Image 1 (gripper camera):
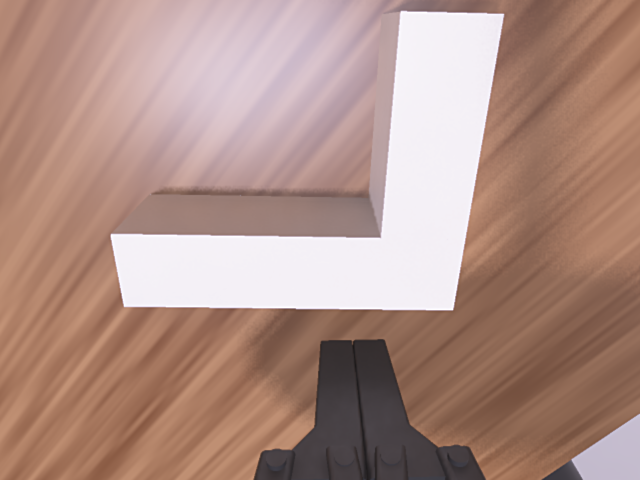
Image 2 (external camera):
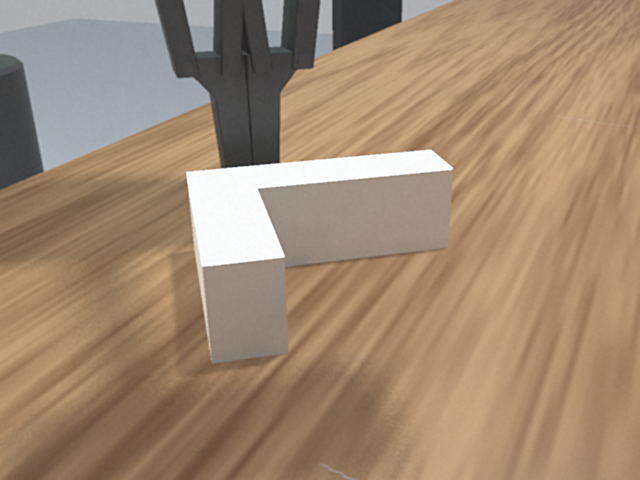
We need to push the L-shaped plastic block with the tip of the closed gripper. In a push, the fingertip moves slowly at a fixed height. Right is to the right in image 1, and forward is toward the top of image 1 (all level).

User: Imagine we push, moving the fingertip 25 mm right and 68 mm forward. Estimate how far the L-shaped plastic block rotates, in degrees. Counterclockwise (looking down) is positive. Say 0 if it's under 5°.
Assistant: 39

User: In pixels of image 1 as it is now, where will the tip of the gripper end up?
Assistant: (459, 151)

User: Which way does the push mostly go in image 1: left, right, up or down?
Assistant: up
